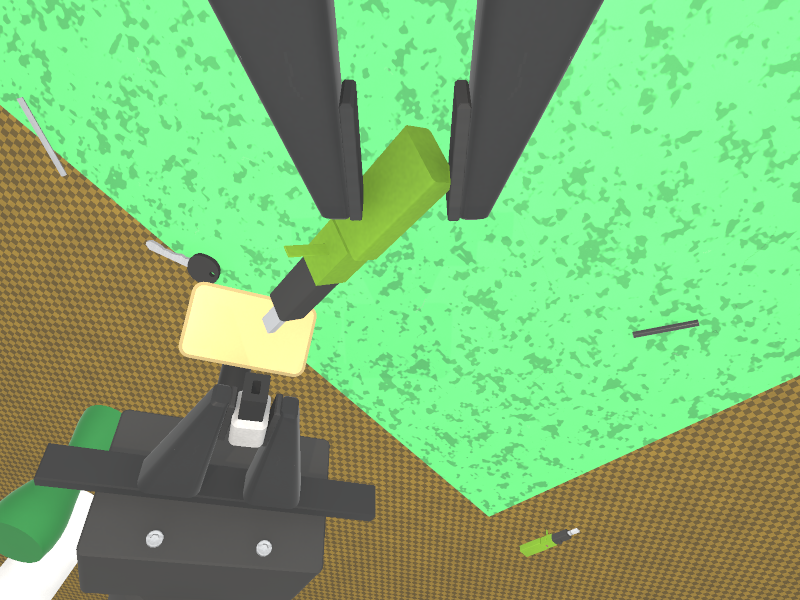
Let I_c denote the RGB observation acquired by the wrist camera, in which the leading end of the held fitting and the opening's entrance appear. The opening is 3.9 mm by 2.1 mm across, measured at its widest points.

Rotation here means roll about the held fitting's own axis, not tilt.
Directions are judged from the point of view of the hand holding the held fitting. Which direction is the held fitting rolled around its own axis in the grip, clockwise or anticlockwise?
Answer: anticlockwise
